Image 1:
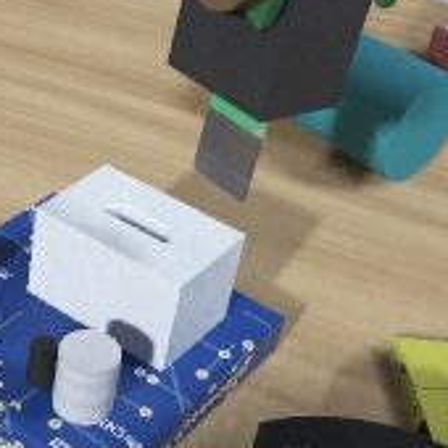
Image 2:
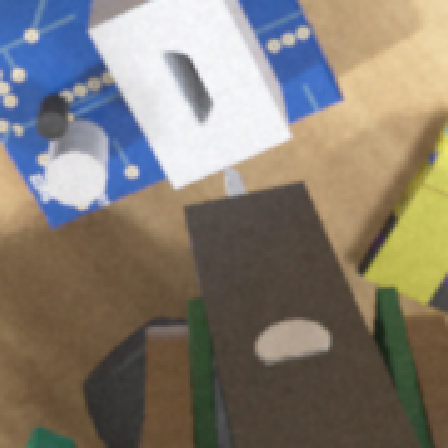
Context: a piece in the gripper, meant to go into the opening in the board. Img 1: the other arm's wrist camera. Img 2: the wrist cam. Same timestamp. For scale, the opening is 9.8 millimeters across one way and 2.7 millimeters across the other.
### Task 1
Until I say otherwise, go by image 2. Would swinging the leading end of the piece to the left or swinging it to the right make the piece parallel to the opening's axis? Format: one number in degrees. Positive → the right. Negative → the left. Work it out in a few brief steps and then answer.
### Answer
Leading end at (235, 198)
30 mm back along its center line: (290, 373)
If it were straight, that would be at (258, 386)
The difference has a component of 33.3 px to the right
At about 12.23 px/mm, that's 33.3 / 12.23 = 2.7 mm
Its back end leans asin(2.7 / 30) = 5° that way, so its leading end points to the left
So: 5
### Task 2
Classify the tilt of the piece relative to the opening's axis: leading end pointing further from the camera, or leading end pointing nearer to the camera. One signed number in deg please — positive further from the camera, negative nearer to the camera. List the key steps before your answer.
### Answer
Leading end at (235, 198)
30 mm back along its center line: (290, 373)
If it were straight, that would be at (258, 386)
The difference has a component of 9.3 px nearer to the camera
At about 10.11 px/mm, that's 9.3 / 10.11 = 0.9 mm
Its back end leans asin(0.9 / 30) = 2° that way, so its leading end points further from the camera
So: 2
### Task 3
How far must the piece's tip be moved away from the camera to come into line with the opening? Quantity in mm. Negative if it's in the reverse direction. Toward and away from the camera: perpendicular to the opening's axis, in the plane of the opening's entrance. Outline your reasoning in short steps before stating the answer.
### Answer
Image 2: leading end at (235, 198), opening at (191, 85)
Image 1: leading end at (222, 184), opening at (140, 221)
Let g be the gap along the axis, d the offset away from image 2's camera, and s the offset to the right in image 2
s ≈ 3.6 mm
In image 2 it looks 12.0 mm out along the axis: 0.42 g + 0.91 d - 0.03 s = 12.0
In image 1 it looks 5.8 mm out along the axis: 0.82 g - 0.44 d + 0.37 s = 5.8
Solving: g = 10.1 mm, d = 8.6 mm
So: -8.6
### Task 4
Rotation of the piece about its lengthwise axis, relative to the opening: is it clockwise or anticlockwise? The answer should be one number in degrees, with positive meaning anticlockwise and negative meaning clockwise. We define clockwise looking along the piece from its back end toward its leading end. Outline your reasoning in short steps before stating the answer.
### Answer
Across its leading end, its midline runs from (228, 200) to (243, 196)
Matched to the opening, that would run from (228, 201) to (243, 194)
So it's rolled about 16° clockwise
So: -16
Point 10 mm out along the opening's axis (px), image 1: (153, 153)
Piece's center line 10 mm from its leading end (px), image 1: (244, 105)
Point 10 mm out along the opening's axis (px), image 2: (194, 126)
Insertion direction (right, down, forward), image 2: [-0.03, -0.35, 0.94]
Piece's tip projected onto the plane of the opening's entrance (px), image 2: (230, 152)
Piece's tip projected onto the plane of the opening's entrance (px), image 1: (206, 253)
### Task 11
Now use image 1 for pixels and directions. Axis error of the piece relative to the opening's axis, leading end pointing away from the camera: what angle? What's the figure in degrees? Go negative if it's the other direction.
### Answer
-5
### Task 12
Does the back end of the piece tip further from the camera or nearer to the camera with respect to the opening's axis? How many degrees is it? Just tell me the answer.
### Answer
5° further
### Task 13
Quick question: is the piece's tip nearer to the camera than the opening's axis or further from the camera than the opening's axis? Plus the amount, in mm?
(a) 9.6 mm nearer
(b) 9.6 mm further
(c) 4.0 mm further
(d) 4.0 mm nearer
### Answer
d
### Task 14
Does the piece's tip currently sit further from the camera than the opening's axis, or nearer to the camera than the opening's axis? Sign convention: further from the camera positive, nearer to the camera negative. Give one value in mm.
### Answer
-4.0
